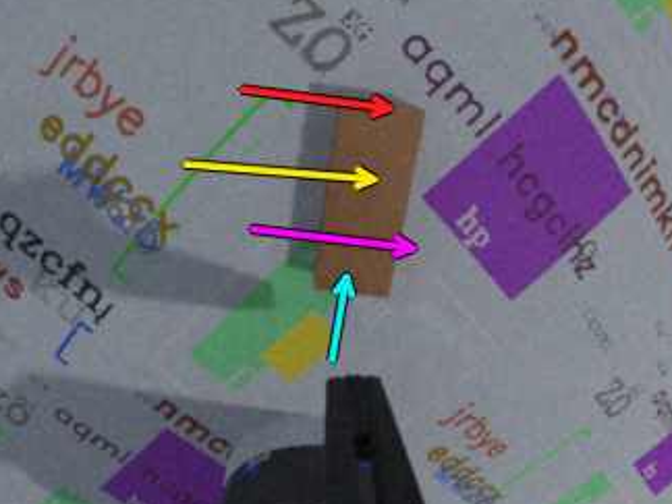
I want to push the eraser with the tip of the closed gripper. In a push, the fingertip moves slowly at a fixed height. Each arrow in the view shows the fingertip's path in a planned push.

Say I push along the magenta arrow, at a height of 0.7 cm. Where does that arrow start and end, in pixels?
From [252, 229] to [412, 248]

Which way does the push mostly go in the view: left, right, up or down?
right

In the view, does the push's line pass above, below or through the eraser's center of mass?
Below it

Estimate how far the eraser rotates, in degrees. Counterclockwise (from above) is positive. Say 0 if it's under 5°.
55
